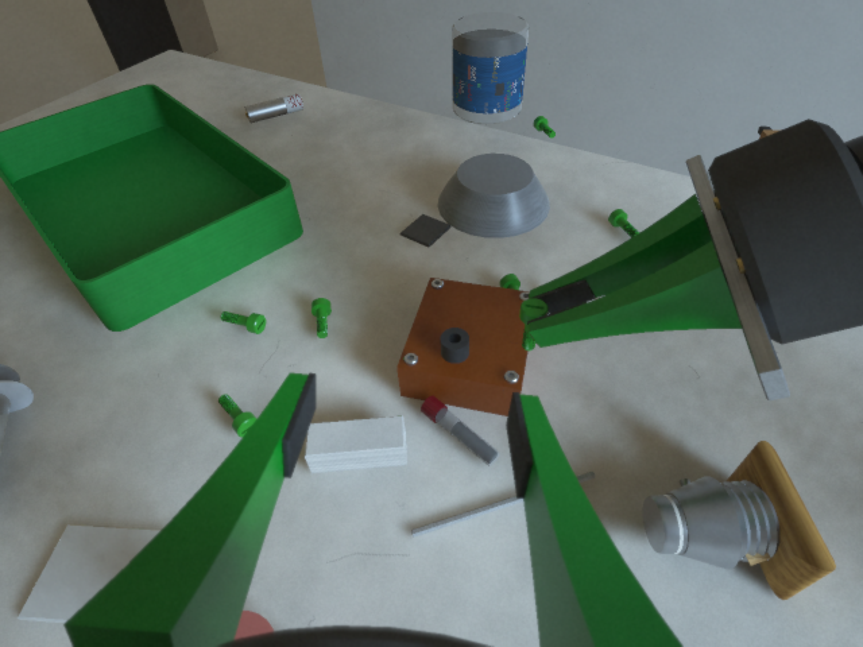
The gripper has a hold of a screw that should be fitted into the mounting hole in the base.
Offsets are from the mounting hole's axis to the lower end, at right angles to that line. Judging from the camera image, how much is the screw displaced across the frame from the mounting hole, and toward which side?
33.7 mm toward the right
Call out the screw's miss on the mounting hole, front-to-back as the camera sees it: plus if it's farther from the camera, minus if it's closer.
-6.4 mm
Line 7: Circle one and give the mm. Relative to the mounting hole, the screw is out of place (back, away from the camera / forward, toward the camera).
Forward, toward the camera, 6.4 mm
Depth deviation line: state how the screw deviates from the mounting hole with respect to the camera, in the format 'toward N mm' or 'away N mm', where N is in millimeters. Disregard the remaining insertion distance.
toward 6.4 mm
